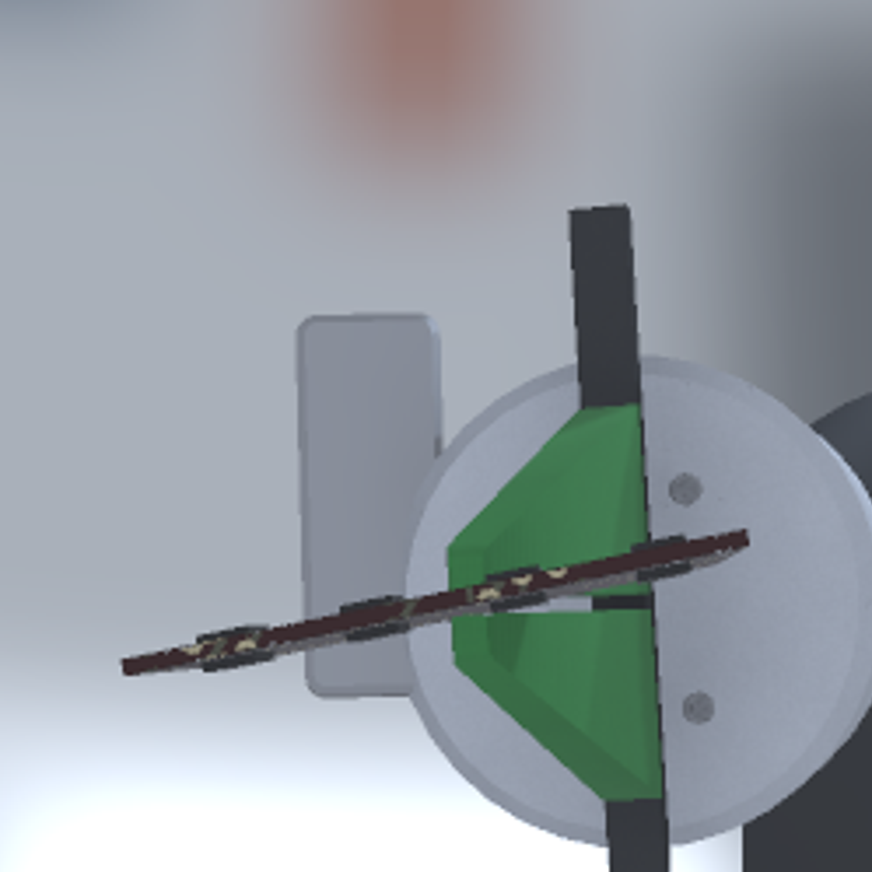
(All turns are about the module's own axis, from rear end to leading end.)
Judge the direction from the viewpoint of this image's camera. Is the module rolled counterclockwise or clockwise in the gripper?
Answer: Counterclockwise
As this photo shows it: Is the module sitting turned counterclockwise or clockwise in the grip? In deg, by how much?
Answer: Counterclockwise, 8 deg
